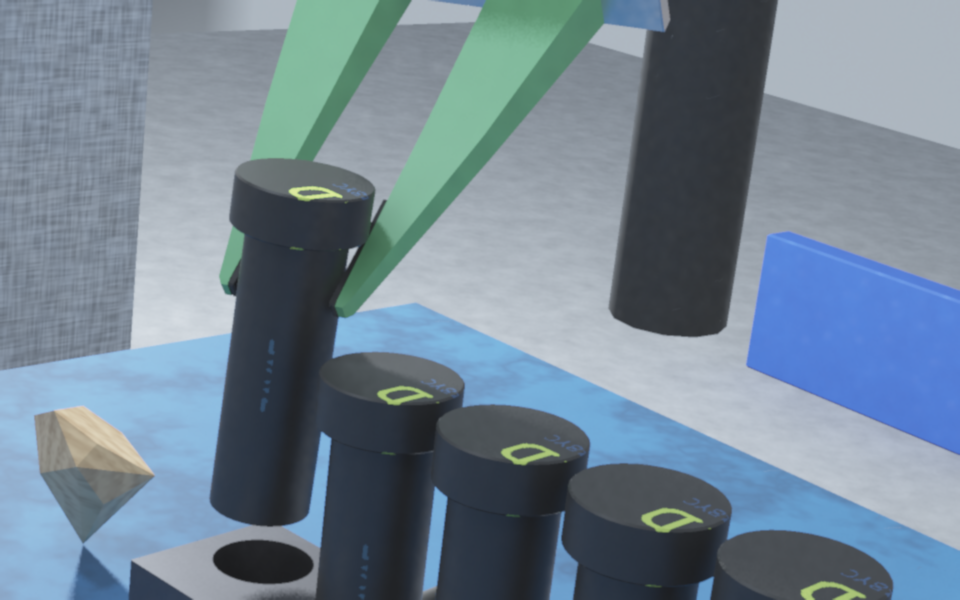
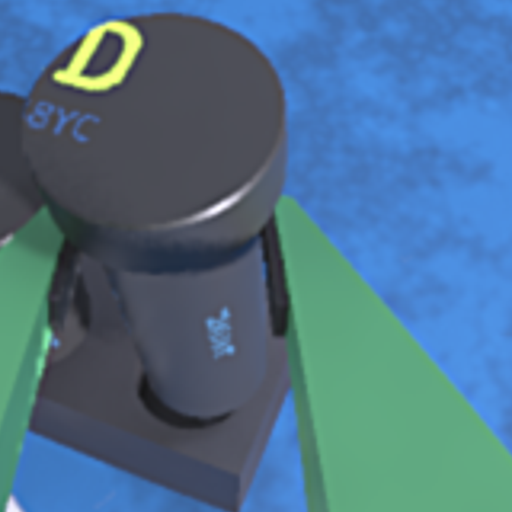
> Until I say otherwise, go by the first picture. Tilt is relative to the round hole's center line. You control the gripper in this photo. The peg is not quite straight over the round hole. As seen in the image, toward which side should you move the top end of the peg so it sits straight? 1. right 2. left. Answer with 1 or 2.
2
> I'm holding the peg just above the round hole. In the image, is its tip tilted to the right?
No
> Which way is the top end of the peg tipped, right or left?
It's tipped right.
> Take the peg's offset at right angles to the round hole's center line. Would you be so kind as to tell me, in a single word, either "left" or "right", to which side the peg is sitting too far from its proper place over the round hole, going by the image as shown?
left
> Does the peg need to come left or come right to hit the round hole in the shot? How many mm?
Right, 2.3 mm
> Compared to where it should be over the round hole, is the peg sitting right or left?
left
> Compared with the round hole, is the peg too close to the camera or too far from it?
Too far
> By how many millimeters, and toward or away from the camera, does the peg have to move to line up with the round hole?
3.3 mm toward the camera.
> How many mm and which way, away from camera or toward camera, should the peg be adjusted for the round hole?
3.3 mm toward the camera.
